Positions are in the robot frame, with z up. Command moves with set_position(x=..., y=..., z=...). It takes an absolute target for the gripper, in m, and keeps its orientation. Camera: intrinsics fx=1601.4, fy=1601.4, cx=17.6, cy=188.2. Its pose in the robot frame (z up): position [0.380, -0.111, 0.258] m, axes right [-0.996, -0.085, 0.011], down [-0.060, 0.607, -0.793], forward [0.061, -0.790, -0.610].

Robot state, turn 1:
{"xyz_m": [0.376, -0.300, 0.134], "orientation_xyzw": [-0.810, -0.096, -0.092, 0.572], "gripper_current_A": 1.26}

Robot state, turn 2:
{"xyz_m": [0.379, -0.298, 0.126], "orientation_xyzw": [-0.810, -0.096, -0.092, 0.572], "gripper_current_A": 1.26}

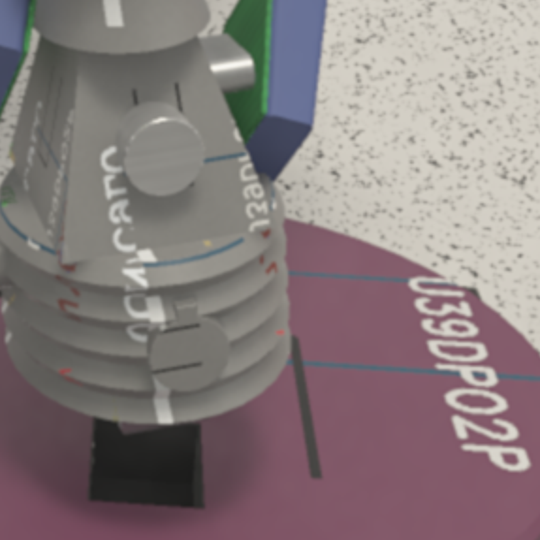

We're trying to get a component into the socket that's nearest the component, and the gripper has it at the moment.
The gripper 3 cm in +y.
set_position(x=0.379, y=-0.268, z=0.126)

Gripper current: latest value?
1.26 A
